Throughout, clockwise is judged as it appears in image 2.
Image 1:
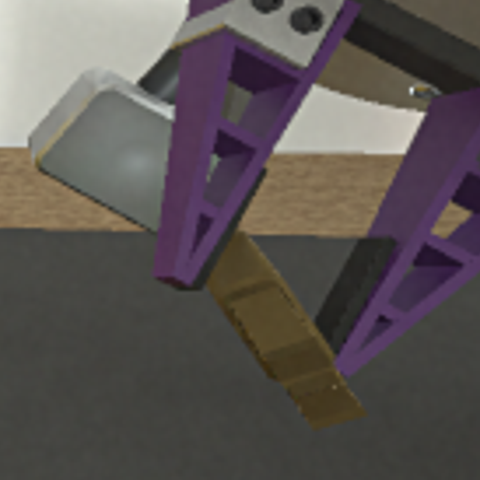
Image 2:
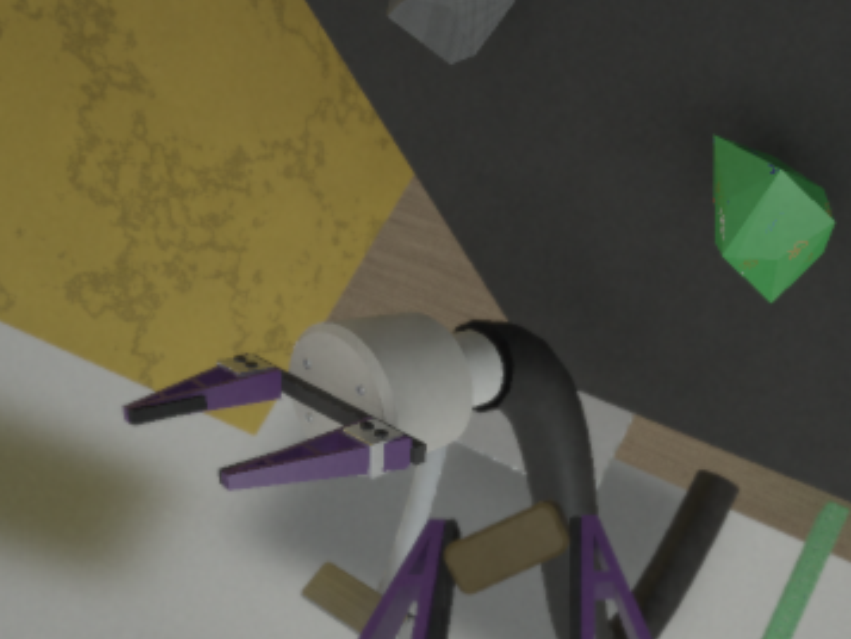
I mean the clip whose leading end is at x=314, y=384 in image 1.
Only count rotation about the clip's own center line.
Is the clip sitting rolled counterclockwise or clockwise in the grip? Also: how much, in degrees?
24° counterclockwise
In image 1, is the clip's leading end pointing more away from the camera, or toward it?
Toward
